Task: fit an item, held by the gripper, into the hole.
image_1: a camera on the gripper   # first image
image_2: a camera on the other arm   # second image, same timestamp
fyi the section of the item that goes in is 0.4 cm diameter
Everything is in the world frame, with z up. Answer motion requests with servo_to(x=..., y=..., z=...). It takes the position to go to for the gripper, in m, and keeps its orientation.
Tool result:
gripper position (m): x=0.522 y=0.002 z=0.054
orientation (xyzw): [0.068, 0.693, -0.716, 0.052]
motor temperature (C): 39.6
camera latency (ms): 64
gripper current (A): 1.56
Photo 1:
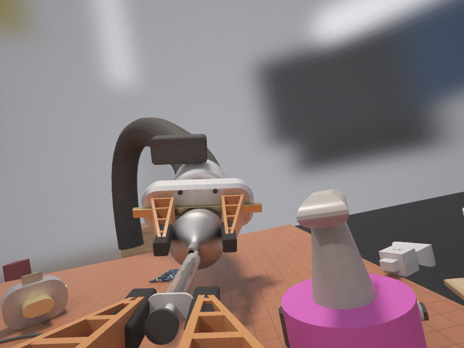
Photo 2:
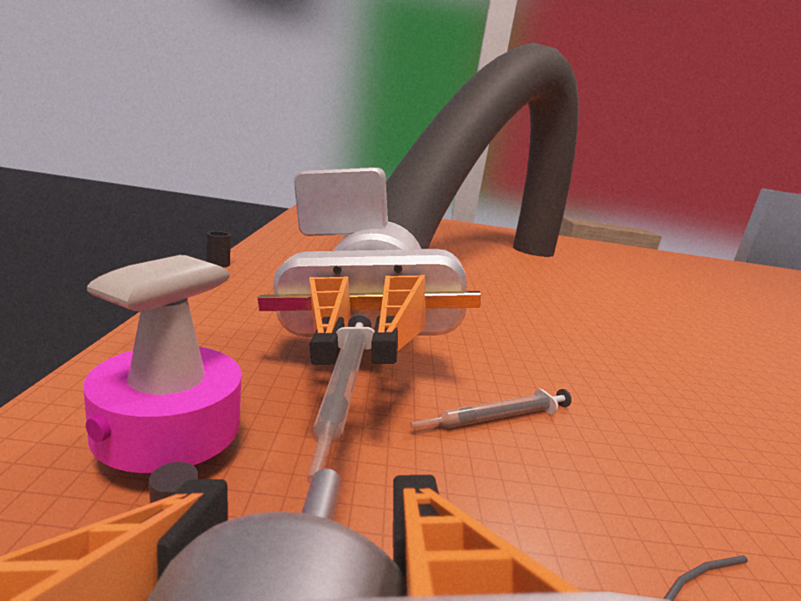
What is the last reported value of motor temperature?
39.6 C
